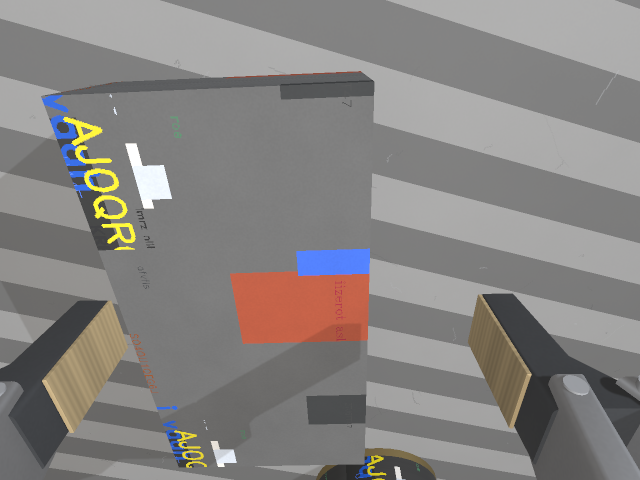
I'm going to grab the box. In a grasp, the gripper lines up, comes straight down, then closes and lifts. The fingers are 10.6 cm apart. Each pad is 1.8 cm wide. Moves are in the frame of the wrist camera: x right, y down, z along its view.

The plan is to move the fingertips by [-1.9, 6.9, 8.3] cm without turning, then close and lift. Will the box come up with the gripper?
Yes
